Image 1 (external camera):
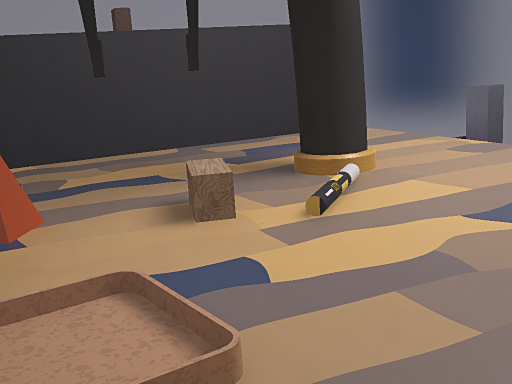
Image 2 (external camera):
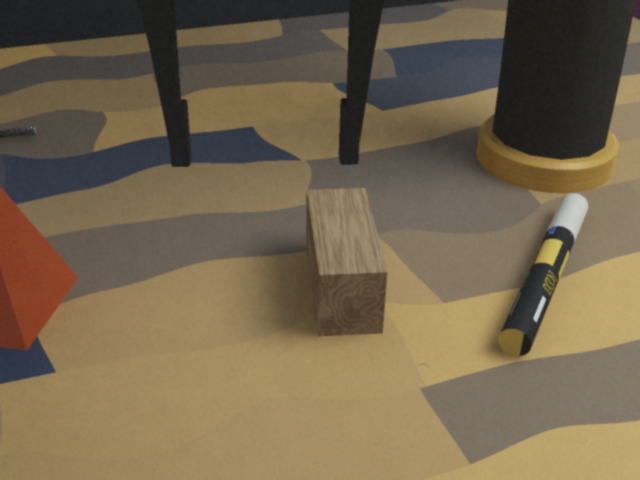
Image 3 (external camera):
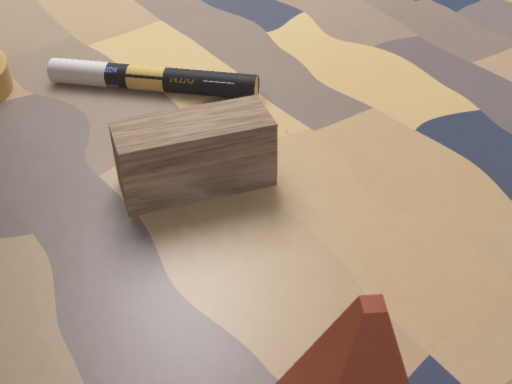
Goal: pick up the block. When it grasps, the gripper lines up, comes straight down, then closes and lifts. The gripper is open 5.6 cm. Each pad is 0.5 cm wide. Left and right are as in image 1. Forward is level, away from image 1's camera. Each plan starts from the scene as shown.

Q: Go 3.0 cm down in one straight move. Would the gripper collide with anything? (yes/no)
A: no

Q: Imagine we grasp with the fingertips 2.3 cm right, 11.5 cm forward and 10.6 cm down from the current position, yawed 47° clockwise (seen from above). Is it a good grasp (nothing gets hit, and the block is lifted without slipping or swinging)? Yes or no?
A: No

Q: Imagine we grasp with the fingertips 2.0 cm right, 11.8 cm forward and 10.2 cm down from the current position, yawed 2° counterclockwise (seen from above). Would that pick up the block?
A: Yes

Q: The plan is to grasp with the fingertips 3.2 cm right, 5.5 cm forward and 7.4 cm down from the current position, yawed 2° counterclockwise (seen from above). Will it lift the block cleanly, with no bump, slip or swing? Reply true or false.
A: false

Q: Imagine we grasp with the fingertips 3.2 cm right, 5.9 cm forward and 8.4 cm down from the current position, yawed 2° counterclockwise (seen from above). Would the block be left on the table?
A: No.

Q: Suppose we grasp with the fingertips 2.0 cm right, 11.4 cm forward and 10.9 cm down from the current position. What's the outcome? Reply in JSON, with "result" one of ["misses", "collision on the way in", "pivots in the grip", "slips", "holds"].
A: {"result": "holds"}

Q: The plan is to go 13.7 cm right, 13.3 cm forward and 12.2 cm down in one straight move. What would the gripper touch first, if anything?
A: The marker

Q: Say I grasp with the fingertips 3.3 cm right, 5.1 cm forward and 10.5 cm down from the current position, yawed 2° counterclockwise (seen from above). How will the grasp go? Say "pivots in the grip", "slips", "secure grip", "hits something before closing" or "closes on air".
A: secure grip

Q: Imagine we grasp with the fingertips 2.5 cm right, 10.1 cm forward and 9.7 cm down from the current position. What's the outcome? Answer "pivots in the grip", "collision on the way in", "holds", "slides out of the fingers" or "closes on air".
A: holds

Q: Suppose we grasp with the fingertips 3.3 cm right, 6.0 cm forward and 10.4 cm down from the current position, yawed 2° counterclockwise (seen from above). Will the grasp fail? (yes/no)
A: no
